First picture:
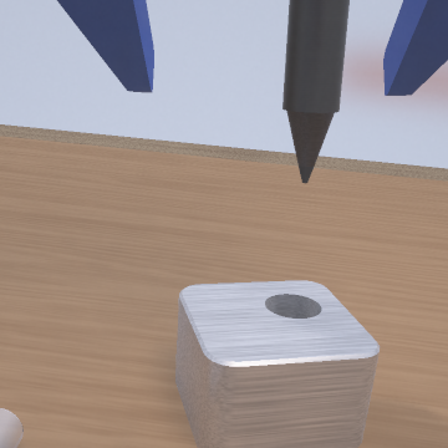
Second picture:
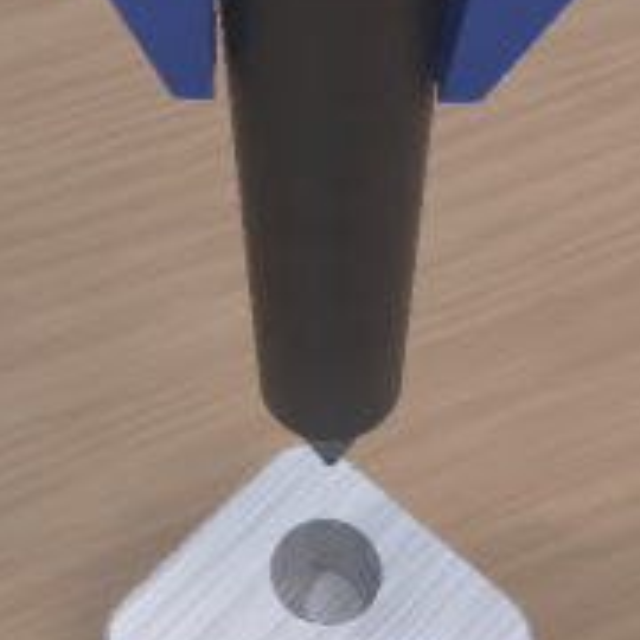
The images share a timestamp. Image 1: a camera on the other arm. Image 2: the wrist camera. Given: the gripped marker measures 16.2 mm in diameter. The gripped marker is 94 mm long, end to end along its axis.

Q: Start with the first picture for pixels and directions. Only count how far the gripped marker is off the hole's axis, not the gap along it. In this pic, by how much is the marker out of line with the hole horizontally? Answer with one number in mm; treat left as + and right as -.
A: +1.1 mm
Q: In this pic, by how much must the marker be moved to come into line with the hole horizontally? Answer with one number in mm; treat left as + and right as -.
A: -1.1 mm
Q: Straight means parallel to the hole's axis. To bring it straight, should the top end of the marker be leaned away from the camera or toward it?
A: Lean it 3 degrees toward the camera.
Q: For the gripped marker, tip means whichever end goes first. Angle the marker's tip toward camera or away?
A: away
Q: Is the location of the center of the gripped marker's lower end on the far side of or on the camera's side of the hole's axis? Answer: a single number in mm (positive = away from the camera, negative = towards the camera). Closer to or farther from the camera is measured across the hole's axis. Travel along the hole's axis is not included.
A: 2.1
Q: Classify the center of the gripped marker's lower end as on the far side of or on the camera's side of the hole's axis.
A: Far side
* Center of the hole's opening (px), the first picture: (293,305)
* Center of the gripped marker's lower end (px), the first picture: (304,182)
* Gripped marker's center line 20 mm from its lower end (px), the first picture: (310,113)
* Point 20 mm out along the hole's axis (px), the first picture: (300,247)
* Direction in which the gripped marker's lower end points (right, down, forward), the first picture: [-0.03, 0.93, 0.36]
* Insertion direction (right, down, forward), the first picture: [-0.06, 0.90, 0.42]
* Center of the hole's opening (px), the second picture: (325,570)
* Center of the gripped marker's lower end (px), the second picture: (330,460)
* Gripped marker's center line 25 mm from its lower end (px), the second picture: (330,359)
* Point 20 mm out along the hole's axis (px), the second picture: (334,525)
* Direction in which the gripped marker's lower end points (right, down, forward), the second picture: [0.07, 0.45, 0.89]
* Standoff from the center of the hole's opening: 39.5 mm
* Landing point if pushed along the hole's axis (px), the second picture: (314,562)
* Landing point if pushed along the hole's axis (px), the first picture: (290,302)
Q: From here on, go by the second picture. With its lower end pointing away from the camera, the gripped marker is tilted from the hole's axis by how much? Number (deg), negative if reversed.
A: -1
